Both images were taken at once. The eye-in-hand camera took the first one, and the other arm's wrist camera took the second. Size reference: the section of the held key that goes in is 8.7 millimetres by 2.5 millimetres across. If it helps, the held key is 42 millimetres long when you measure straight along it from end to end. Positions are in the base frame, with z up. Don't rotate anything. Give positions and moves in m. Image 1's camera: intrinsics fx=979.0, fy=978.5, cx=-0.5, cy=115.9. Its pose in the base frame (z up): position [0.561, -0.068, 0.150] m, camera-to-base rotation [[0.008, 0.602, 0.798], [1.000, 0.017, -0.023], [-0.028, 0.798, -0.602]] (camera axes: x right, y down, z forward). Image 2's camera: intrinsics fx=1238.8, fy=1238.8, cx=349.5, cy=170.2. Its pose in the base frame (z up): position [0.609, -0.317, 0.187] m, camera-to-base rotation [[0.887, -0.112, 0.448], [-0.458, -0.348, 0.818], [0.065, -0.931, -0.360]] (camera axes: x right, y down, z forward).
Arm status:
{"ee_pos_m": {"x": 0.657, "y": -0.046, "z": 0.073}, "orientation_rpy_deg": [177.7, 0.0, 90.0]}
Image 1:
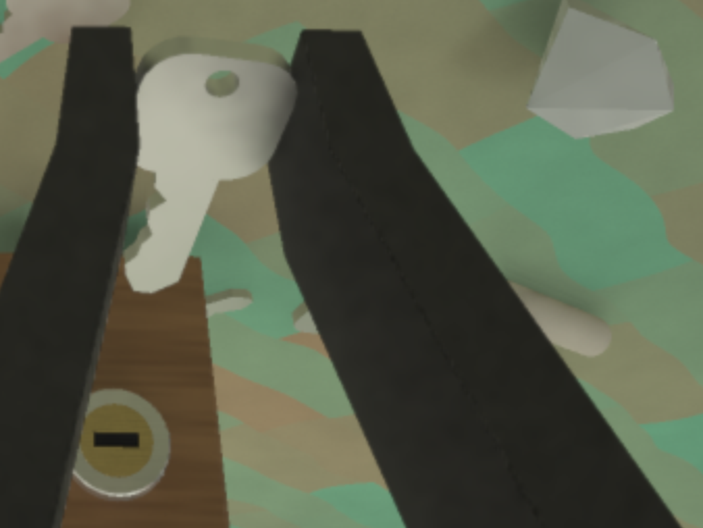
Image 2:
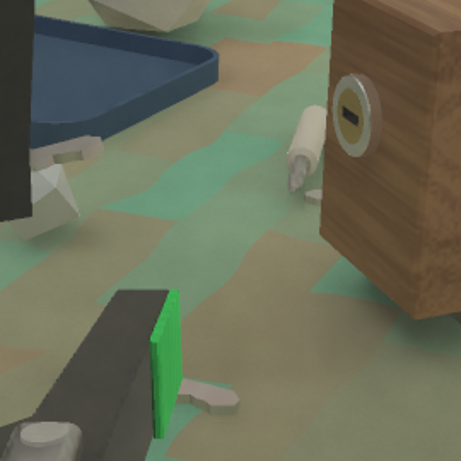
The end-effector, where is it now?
{"x": 0.657, "y": -0.046, "z": 0.073}
